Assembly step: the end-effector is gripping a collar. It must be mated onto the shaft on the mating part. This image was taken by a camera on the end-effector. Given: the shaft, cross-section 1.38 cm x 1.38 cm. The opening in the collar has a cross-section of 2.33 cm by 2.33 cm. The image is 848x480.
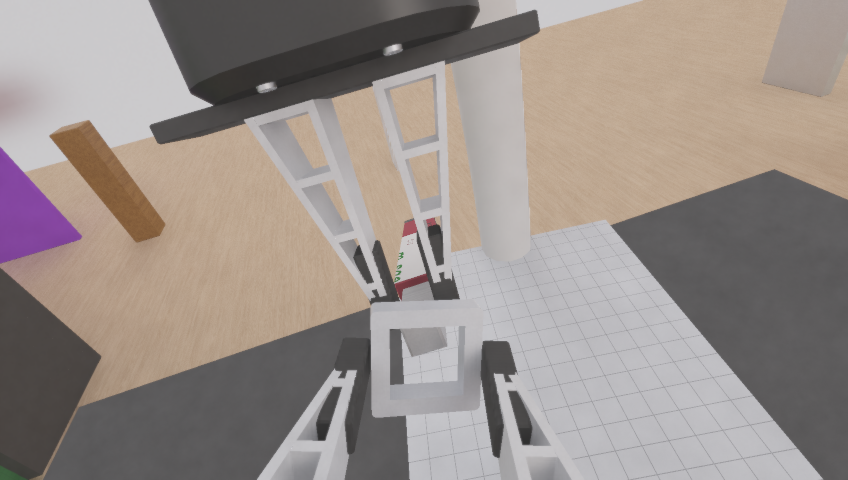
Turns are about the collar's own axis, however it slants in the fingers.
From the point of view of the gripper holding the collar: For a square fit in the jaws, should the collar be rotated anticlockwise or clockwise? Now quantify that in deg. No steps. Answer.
0 degrees
